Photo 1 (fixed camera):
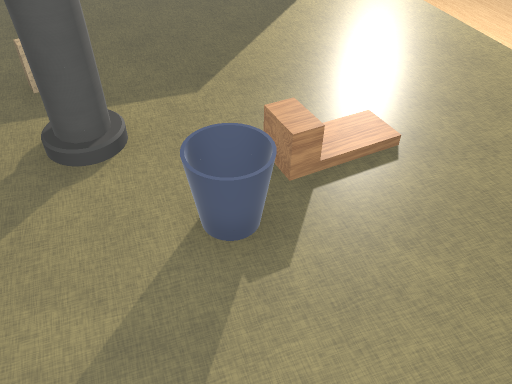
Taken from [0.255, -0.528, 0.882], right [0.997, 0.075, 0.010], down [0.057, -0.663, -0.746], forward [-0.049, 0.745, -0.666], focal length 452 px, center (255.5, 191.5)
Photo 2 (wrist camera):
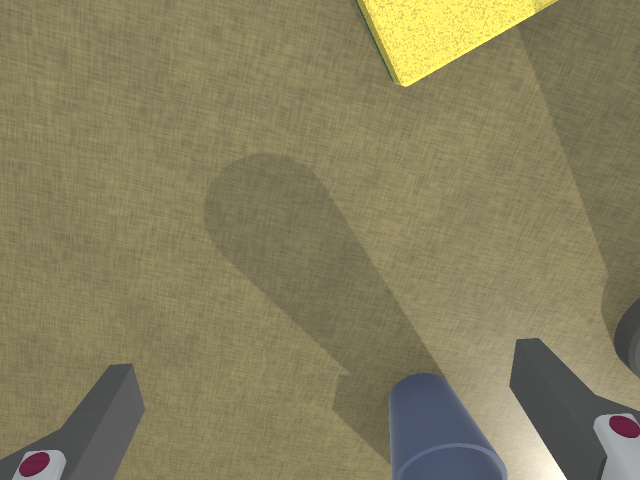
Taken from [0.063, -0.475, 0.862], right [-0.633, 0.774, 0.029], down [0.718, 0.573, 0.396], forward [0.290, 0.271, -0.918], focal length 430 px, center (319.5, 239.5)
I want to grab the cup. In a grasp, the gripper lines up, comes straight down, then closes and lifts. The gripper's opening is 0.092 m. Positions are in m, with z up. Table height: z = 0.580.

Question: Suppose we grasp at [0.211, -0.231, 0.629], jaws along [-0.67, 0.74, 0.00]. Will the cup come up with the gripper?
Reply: Yes.
